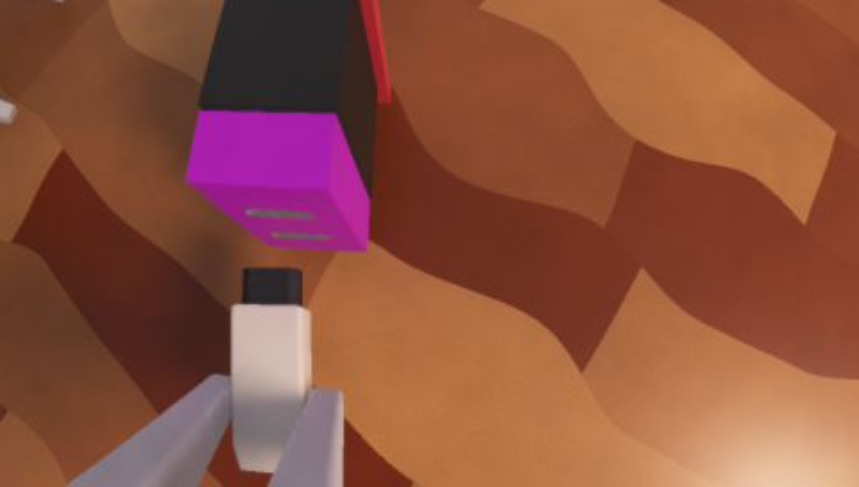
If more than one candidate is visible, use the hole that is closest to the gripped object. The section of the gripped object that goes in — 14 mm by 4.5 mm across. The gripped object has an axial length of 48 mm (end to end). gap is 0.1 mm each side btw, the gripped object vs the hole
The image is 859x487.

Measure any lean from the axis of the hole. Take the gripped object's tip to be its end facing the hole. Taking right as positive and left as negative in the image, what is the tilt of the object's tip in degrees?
-4°
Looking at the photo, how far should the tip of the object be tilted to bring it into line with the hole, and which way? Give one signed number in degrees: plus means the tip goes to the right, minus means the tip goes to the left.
4°
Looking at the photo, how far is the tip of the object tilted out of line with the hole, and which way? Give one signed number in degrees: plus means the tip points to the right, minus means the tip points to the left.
-4°
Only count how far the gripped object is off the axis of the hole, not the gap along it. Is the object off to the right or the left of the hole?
It's off to the left.
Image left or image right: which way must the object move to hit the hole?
Image right
